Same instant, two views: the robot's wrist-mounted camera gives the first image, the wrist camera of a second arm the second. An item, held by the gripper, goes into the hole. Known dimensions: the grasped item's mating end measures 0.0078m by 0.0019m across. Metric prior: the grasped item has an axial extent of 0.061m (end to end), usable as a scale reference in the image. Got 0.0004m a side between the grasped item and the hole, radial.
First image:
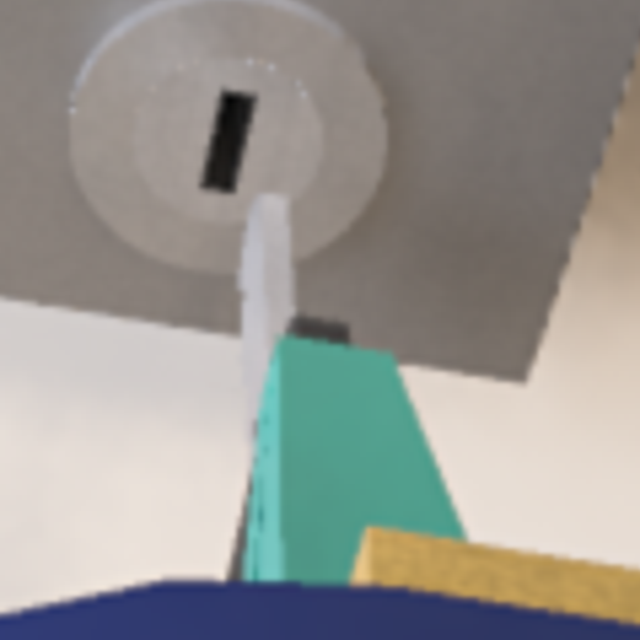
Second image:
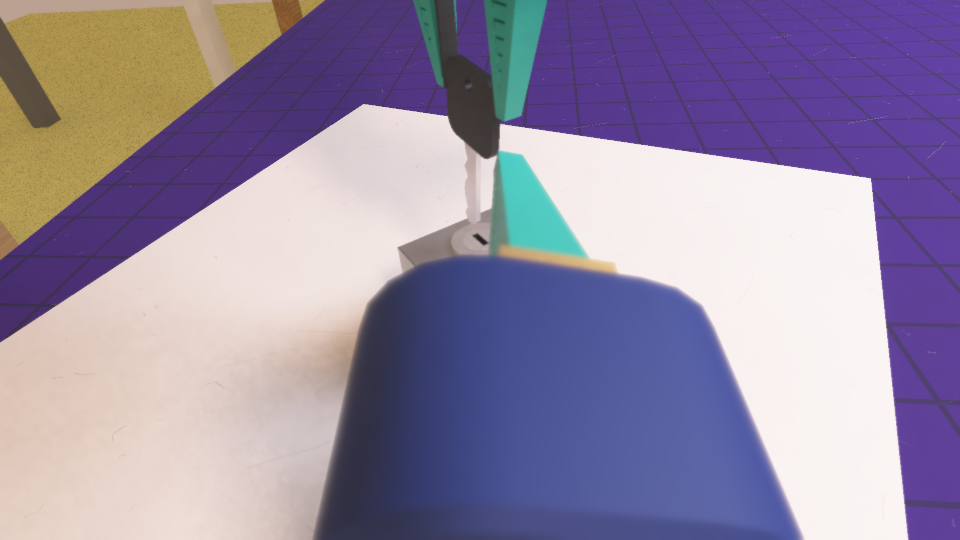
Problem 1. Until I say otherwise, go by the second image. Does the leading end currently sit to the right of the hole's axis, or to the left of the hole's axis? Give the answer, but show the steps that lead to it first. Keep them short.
Leading end at (472, 221), hole at (480, 239)
Gap along the axis ≈ 9.1 mm
Pushed straight in, it lands at (474, 241)
Its miss has a component of 6.4 px to the left
Scale that way ≈ 2.57 px/mm
Offset = 6.4 / 2.57 = 2.5 mm
Answer: left
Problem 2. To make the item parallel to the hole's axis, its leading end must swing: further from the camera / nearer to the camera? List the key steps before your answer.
Leading end at (472, 221)
50 mm back along its center line: (472, 99)
If it were straight, that would be at (460, 92)
The difference has a component of 6.7 px nearer to the camera
At about 1.22 px/mm, that's 6.7 / 1.22 = 5.5 mm
Its back end leans asin(5.5 / 50) = 6° that way, so its leading end points further from the camera
Answer: nearer
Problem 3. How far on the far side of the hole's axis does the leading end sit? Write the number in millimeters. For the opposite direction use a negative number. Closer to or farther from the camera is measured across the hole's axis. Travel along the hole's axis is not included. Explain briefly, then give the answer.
The second image: leading end at (472, 221), hole at (480, 239)
The first image: leading end at (261, 225), hole at (228, 142)
Let g be the gap along the axis, d the offset away from the second image's camera, and s the offset to the right in the second image
s ≈ -2.5 mm
In the second image it looks 6.8 mm out along the axis: 0.81 g + 0.59 d = 6.8
In the first image it looks 2.4 mm across the axis (right is positive): -0.64 d - 0.76 s = 2.4
Solving: g = 9.0 mm, d = -0.8 mm
Answer: -0.8
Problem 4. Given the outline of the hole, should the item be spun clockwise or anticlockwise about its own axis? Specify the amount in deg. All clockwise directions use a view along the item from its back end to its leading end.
0°
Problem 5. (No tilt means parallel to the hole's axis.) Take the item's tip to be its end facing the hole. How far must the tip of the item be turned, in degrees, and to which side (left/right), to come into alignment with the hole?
4 degrees, right
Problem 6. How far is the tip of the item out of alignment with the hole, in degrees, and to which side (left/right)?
4 degrees, left
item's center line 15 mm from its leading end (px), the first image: (266, 328)
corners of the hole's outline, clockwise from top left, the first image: (221, 88), (258, 94), (234, 194), (198, 188)
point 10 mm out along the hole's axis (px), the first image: (226, 220)
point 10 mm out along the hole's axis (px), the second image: (478, 218)
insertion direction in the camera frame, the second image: [0.07, 0.77, 0.64]
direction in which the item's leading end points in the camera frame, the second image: [-0.01, 0.70, 0.72]
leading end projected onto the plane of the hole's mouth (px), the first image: (261, 154)
